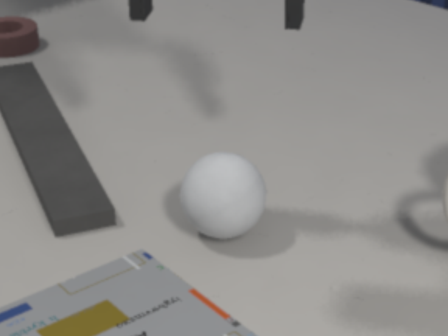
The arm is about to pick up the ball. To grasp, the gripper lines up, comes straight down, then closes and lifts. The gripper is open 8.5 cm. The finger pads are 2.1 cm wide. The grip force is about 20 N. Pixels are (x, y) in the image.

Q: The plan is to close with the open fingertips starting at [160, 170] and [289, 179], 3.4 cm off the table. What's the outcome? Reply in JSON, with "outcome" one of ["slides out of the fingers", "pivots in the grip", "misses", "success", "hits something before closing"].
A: {"outcome": "success"}
